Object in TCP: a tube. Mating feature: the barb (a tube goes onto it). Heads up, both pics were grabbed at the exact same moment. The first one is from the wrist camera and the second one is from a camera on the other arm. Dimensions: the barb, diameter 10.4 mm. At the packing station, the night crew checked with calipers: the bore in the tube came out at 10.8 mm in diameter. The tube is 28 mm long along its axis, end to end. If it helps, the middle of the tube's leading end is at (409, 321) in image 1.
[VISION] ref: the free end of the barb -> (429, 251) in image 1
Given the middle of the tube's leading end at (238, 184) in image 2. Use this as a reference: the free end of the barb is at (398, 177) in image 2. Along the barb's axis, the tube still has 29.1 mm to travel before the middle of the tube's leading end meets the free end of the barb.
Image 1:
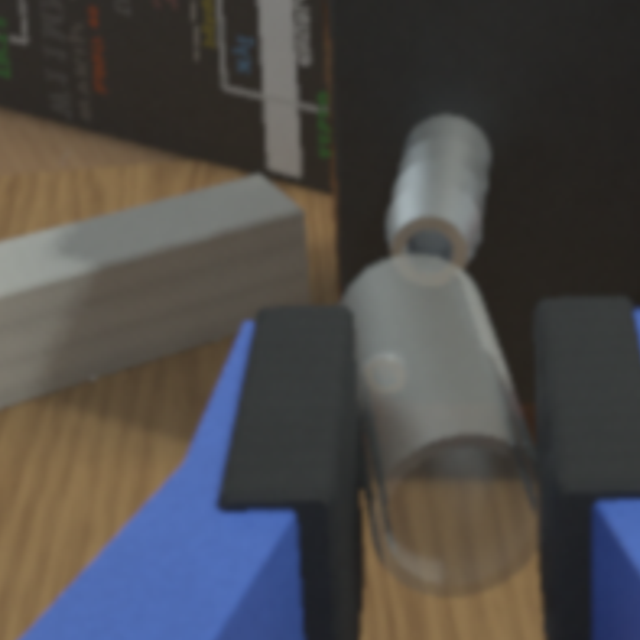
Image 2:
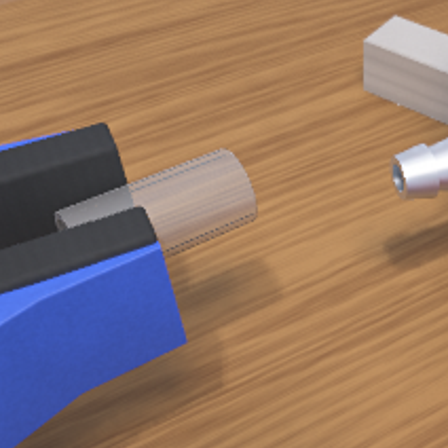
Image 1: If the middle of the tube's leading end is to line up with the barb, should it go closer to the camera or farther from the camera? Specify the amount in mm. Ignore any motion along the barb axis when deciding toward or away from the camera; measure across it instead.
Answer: Farther, 8.1 mm

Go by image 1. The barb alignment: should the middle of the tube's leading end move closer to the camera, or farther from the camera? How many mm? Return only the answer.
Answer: Farther, 8.1 mm

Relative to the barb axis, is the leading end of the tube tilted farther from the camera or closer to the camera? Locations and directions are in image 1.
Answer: Farther

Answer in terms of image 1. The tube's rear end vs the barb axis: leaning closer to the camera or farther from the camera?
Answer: Closer

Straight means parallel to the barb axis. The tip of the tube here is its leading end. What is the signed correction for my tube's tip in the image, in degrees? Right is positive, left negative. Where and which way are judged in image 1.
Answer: 13°
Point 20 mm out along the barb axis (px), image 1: (410, 350)
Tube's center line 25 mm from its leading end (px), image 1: (455, 493)
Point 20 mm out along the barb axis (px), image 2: (292, 203)
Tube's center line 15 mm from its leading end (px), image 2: (153, 219)
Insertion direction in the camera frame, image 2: [0.91, -0.24, 0.34]
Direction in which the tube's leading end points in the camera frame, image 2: [0.79, -0.38, 0.48]
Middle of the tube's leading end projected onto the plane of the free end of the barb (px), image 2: (401, 147)
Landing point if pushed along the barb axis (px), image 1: (436, 180)

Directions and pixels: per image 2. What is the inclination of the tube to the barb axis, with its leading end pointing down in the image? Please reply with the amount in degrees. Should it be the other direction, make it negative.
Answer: -9

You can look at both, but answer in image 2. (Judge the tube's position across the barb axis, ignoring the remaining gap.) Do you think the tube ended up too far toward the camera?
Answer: Yes

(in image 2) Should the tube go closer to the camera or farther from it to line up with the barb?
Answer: Farther
